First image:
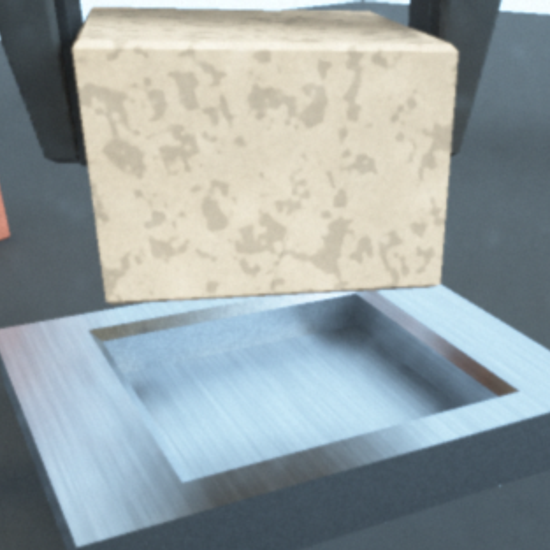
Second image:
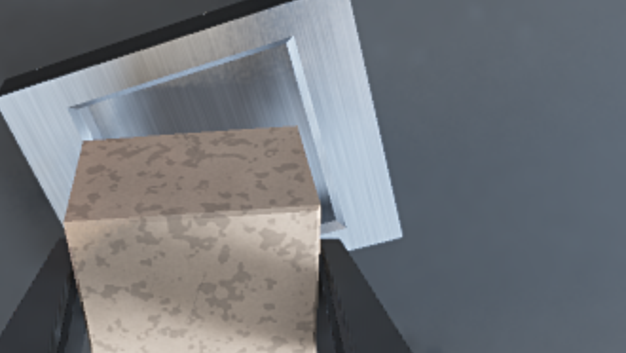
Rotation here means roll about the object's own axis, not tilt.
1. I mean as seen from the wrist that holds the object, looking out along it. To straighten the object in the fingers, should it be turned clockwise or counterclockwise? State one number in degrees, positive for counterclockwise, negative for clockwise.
-4
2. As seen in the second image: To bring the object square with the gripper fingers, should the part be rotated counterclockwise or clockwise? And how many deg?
clockwise, 4°
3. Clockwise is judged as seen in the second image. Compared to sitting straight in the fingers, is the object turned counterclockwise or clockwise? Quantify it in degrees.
counterclockwise, 4°
